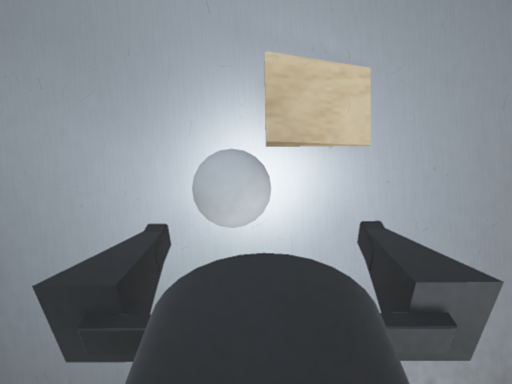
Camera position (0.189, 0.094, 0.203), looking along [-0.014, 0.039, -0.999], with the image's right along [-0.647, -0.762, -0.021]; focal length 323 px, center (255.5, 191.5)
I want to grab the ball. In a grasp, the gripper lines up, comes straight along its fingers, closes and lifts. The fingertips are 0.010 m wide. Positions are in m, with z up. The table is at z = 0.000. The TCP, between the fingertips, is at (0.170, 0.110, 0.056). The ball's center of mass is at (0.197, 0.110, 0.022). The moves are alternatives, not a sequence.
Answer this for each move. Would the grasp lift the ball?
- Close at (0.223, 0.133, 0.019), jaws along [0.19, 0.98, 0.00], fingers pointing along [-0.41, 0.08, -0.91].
No
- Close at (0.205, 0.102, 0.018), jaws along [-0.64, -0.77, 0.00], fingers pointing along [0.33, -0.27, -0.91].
Yes
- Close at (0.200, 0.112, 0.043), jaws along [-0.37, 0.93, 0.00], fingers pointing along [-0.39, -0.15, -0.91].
No
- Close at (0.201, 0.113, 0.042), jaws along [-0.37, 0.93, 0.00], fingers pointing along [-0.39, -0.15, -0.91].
No
